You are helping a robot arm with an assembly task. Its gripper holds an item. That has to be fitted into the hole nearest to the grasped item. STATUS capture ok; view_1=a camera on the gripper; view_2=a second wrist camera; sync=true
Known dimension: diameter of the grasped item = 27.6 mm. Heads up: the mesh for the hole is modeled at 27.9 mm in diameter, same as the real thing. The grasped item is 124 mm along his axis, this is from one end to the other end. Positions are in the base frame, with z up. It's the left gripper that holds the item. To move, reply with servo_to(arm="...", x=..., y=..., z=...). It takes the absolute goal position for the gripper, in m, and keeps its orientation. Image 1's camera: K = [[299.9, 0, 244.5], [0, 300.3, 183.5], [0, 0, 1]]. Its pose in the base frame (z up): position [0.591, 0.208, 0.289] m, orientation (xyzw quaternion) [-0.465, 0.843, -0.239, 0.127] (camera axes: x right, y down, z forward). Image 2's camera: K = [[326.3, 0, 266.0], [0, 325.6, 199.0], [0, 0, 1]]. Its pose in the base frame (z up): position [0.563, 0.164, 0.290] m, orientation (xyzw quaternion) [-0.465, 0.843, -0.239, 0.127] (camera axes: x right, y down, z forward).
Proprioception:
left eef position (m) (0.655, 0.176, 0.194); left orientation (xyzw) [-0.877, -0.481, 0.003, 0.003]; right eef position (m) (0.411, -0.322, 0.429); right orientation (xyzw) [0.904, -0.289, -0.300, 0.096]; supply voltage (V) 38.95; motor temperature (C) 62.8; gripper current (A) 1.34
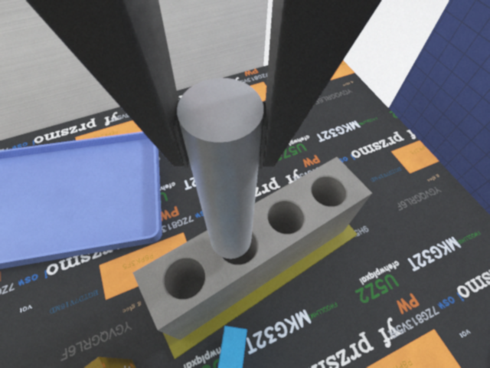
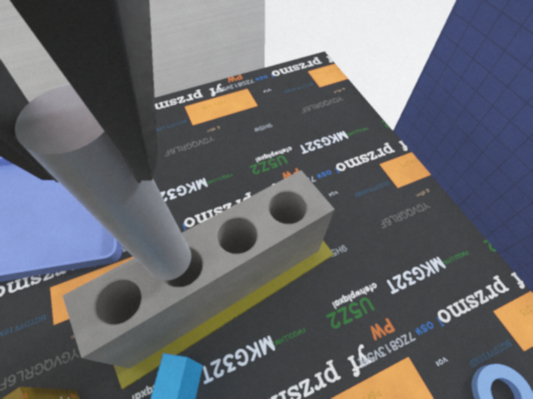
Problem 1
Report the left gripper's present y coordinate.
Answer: 0.176
